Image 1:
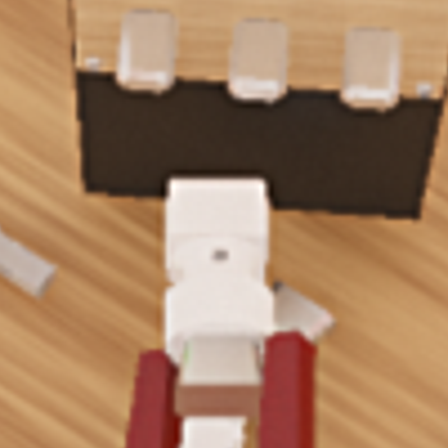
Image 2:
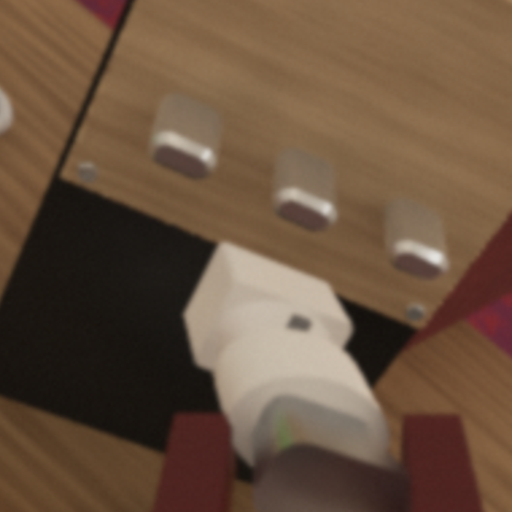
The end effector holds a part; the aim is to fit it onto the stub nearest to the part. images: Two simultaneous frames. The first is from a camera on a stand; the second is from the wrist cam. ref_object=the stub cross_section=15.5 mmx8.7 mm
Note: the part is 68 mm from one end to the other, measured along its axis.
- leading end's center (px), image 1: (215, 205)
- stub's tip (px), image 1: (256, 94)
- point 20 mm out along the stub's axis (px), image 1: (251, 159)
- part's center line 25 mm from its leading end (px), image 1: (218, 273)
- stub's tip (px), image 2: (304, 215)
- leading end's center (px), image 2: (257, 300)
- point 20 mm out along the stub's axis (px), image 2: (302, 266)
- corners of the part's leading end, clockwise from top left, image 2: (220, 239), (330, 283), (291, 357), (182, 317)
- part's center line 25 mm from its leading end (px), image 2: (280, 357)
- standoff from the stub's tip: 33 mm
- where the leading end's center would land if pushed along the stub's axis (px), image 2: (264, 212)
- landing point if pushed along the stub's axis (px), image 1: (225, 98)
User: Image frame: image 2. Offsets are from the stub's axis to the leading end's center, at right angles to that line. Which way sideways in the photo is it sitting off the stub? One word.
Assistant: left
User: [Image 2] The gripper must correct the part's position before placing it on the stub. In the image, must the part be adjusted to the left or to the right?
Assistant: To the right
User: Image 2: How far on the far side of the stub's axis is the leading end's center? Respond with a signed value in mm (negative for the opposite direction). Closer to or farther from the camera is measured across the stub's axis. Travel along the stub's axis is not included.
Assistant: 0
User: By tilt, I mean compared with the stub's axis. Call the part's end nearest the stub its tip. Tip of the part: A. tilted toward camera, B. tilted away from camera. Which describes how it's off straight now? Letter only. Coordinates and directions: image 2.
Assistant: B
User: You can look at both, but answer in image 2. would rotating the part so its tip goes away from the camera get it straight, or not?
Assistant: no
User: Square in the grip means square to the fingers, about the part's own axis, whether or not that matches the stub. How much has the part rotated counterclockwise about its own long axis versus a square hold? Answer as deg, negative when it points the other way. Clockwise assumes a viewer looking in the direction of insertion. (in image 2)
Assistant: -27.6
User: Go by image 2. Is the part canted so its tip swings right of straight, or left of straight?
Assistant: Left
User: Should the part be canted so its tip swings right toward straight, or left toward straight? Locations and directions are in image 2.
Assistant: Right
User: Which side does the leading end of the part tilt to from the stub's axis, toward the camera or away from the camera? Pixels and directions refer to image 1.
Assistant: away
